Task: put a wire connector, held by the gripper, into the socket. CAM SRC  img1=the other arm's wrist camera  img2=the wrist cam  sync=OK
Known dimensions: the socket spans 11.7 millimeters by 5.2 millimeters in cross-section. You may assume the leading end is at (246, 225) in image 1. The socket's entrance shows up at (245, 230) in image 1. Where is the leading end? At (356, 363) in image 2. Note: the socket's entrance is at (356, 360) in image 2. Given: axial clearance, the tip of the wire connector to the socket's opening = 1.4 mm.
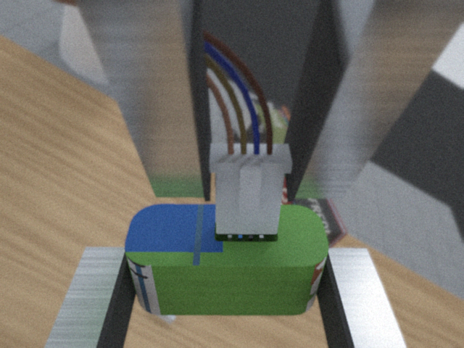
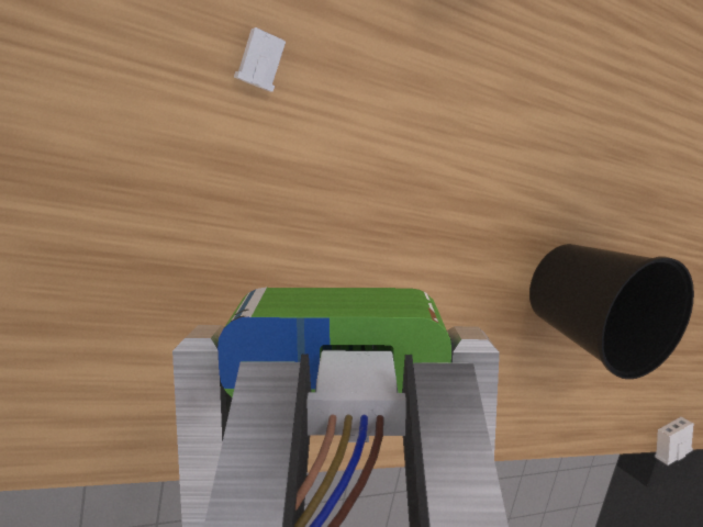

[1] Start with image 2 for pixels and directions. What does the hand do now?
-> It's lined up and straight, so guide it straight in.
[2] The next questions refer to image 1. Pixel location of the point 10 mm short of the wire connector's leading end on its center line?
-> (248, 185)
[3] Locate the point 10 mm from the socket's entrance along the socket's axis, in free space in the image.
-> (248, 191)
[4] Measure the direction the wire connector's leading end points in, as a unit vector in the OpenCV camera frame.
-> [-0.01, 0.77, 0.64]
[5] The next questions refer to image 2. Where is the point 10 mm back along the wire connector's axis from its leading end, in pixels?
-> (356, 393)
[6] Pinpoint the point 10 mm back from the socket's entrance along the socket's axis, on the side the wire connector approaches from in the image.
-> (356, 389)
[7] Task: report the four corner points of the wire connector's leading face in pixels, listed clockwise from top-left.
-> (321, 350), (392, 350), (391, 377), (321, 376)
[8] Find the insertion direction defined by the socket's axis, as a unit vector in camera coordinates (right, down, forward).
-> [0.01, -0.24, 0.97]
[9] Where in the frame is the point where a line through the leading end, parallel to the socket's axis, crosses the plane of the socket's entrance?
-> (356, 360)
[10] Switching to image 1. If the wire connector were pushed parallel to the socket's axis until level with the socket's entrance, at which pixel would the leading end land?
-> (245, 230)
